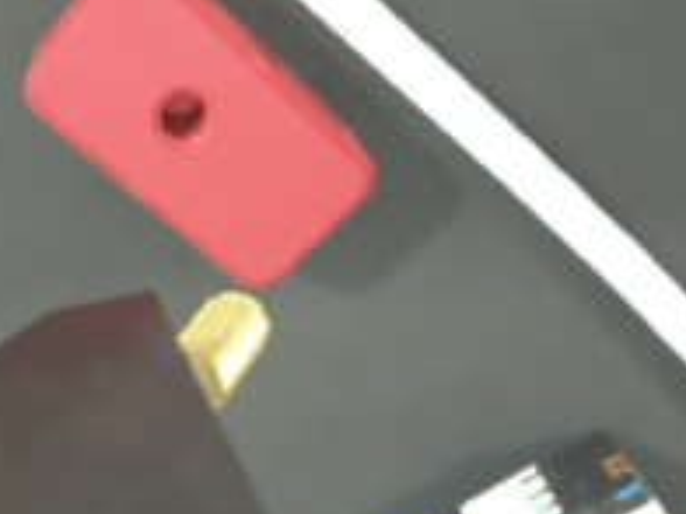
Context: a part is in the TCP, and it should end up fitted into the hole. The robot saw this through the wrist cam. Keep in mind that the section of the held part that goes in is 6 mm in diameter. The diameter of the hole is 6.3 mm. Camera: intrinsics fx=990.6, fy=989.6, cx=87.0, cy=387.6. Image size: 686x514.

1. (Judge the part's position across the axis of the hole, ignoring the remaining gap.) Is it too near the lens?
No

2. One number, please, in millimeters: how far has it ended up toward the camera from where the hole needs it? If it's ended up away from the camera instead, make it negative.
-1 mm

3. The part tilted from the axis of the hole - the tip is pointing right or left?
right

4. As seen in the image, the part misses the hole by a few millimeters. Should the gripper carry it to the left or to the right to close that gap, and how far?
To the left, 2 mm

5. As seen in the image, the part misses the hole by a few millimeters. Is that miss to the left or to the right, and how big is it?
To the right, 2 mm
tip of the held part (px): [236, 323]
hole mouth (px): [184, 119]
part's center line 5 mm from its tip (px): [216, 349]
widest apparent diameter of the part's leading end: 68 px
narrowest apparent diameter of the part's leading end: 57 px
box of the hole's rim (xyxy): [160, 96, 207, 142]
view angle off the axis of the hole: 17 deg
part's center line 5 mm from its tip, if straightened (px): [242, 352]
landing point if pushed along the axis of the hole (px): [196, 124]
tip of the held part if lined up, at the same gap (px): [216, 316]
